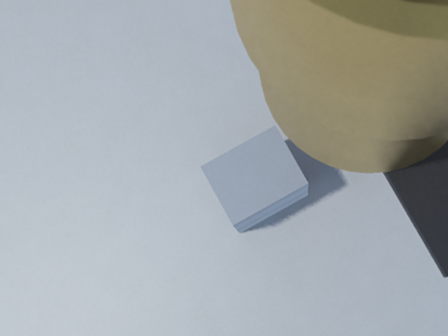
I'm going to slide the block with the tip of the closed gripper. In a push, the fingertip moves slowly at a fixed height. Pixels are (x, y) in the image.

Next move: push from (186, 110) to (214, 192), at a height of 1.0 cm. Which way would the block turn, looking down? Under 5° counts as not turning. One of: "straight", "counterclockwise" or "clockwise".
counterclockwise
